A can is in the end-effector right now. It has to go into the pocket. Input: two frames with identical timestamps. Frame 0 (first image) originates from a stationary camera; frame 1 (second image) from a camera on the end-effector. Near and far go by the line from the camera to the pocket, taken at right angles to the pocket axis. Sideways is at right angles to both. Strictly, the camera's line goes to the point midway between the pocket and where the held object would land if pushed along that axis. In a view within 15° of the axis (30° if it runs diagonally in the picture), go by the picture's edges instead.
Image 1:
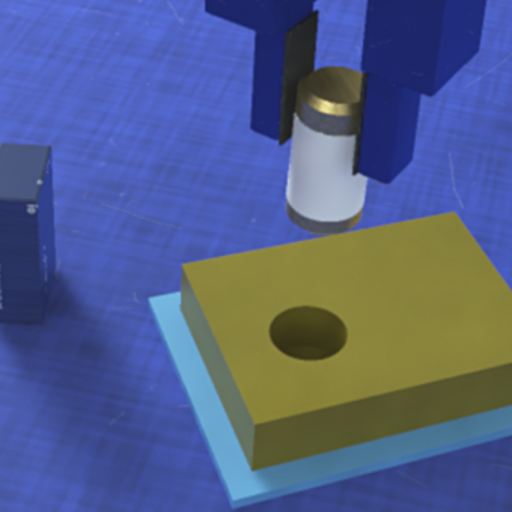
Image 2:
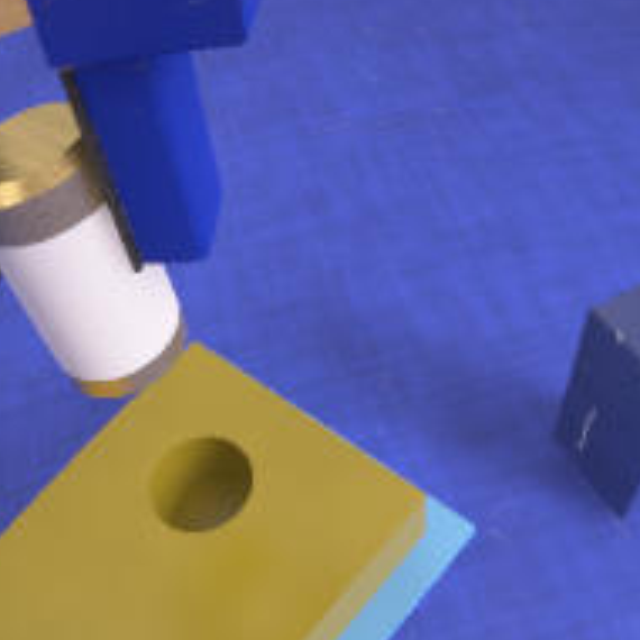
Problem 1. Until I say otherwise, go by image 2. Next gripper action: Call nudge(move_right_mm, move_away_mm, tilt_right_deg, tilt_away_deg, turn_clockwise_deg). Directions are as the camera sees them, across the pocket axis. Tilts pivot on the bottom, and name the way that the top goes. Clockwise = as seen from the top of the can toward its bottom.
nudge(0.9, -0.9, 1, -2, 0)
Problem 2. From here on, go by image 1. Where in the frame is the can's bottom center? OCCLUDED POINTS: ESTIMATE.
[323, 214]
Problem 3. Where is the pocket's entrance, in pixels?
[308, 332]
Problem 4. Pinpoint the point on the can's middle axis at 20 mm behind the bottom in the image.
[330, 156]
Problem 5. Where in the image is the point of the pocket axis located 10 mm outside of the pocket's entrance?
[310, 306]
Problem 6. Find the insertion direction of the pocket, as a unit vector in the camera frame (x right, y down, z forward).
[-0.10, 0.83, 0.55]
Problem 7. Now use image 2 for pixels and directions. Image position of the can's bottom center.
[129, 352]
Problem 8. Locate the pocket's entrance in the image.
[200, 483]
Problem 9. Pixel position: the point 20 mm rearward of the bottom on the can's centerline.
[85, 267]
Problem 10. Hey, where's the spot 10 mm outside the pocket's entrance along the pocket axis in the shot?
[188, 459]
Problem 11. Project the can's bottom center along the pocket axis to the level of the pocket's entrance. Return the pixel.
[195, 481]
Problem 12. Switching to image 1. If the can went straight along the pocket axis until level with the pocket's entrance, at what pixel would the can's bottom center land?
[311, 335]
